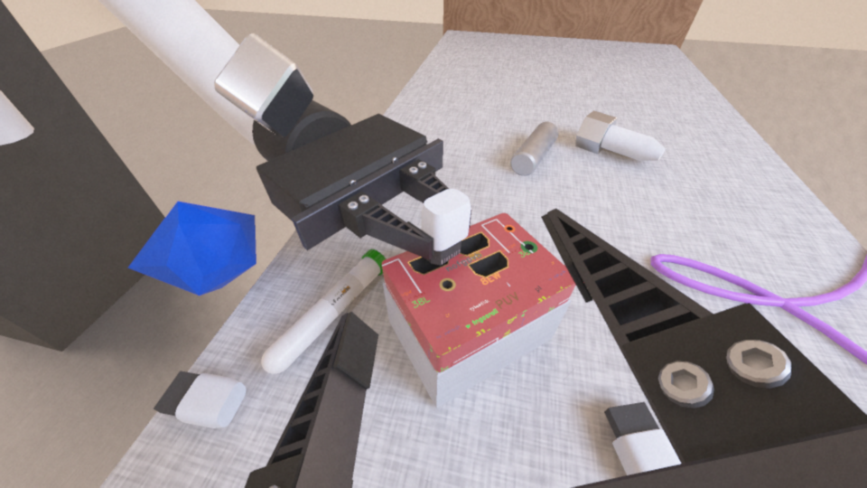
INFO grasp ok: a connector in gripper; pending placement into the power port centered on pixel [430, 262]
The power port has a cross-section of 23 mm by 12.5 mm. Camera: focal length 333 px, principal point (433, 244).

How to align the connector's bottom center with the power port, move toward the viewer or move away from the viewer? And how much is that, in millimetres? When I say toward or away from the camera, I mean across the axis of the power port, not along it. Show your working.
Bottom at (443, 253), power port at (430, 262)
Gap along the axis ≈ 0.5 mm
Pushed straight in, it lands at (443, 254)
Its miss has a component of 8.1 px away from the viewer
Scale that way ≈ 1.24 px/mm
Offset = 8.1 / 1.24 = 6.5 mm
=> 6.5 mm toward
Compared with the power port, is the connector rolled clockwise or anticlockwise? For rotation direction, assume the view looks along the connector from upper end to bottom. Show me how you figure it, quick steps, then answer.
Across its bottom, its midline runs from (429, 262) to (457, 245)
Matched to the power port, that would run from (427, 260) to (459, 247)
So it's rolled about 10° anticlockwise
=> Anticlockwise
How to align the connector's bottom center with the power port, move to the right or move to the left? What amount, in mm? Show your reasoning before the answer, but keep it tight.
Bottom at (443, 253), power port at (430, 262)
Gap along the axis ≈ 0.5 mm
Pushed straight in, it lands at (443, 254)
Its miss has a component of 13.0 px to the right
Scale that way ≈ 1.66 px/mm
Offset = 13.0 / 1.66 = 7.8 mm
=> 7.8 mm left
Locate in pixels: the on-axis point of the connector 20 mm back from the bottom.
(445, 229)
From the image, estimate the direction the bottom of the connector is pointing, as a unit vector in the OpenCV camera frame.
[-0.02, 0.72, 0.70]
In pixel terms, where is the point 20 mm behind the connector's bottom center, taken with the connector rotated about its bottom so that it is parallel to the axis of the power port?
(444, 229)
